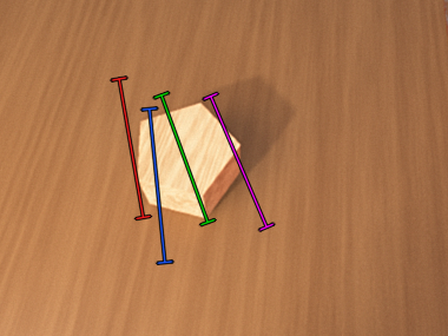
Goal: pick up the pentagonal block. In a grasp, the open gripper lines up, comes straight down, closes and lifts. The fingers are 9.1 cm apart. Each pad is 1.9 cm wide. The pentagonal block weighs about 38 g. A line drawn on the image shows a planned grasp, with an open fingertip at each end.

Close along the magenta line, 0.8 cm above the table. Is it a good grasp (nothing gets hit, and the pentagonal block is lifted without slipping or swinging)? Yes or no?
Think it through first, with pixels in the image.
Open fingertips: [210, 96] and [266, 226]
Way in: clear.
The fingers overlap it by 2.4 cm from their tips.
They meet a corner or a slope.
That's too steep for friction to hold.
Answer: No
